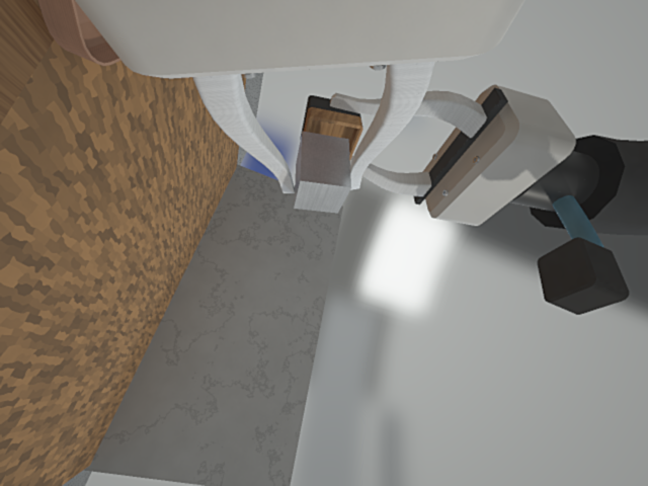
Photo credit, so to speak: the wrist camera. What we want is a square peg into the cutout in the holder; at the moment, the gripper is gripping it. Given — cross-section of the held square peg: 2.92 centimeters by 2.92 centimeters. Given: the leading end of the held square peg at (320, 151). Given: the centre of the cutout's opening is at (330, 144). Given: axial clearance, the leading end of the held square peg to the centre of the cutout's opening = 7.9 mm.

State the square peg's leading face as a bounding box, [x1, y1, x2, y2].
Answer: [295, 131, 348, 169]
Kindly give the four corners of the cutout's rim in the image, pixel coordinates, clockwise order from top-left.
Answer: (312, 120), (358, 129), (344, 164), (304, 158)
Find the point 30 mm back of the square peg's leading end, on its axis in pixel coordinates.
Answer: (320, 190)
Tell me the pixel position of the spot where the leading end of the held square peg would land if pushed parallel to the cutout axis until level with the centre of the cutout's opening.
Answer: (320, 143)
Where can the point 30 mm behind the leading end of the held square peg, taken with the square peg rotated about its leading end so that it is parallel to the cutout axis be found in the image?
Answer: (322, 186)
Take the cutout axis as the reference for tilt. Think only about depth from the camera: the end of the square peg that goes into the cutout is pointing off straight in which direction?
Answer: Toward the camera
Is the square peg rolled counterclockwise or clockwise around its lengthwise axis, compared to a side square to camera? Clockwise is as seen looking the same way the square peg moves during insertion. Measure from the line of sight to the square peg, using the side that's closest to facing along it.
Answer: clockwise
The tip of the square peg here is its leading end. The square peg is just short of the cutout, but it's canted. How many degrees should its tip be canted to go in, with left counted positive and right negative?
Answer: +2°
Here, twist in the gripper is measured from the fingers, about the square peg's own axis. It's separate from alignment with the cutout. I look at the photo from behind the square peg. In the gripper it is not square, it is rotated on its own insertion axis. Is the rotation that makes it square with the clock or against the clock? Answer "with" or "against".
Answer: against
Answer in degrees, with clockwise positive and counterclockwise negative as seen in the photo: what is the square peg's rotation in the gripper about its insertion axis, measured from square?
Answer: +14°
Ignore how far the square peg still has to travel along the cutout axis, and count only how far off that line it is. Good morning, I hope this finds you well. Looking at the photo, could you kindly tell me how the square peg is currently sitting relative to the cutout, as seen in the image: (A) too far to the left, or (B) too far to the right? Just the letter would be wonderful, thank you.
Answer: A
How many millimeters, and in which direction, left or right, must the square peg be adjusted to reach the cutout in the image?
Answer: 6 mm, right
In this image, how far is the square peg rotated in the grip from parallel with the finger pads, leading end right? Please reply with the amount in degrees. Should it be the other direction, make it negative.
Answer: 3
